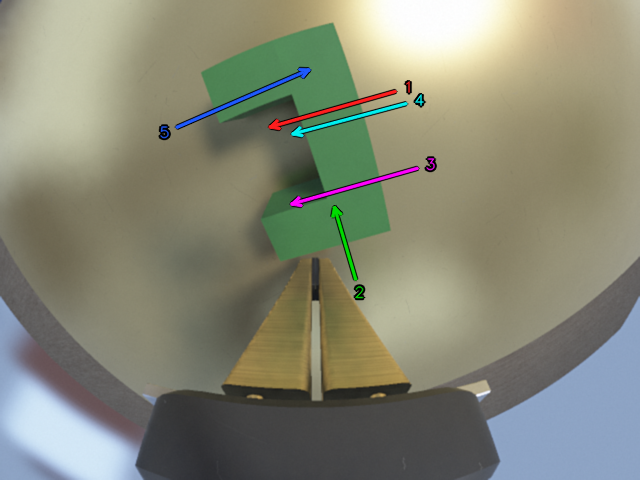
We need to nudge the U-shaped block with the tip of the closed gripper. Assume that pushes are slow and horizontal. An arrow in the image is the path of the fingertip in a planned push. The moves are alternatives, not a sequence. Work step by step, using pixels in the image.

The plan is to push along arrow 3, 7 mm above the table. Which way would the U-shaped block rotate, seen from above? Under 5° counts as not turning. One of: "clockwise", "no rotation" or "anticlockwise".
Center of mass: (313, 141)
Path: (417, 168) to (292, 203)
Looking along the push, its line passes 30 mm left of the center of mass.
Pushing on the left turns it clockwise.
Answer: clockwise

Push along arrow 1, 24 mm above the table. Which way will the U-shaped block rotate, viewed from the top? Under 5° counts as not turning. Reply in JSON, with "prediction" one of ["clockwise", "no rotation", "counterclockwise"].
Center of mass: (313, 141)
Path: (395, 91) to (270, 126)
Looking along the push, its line passes 13 mm right of the center of mass.
Pushing on the right turns it counterclockwise.
Answer: {"prediction": "counterclockwise"}

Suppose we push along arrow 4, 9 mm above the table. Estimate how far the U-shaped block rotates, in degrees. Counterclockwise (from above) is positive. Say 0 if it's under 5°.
Center of mass: (313, 141)
Path: (405, 103) to (293, 133)
Looking along the push, its line passes 6 mm right of the center of mass.
Pushing on the right turns it counterclockwise.
Answer: 20
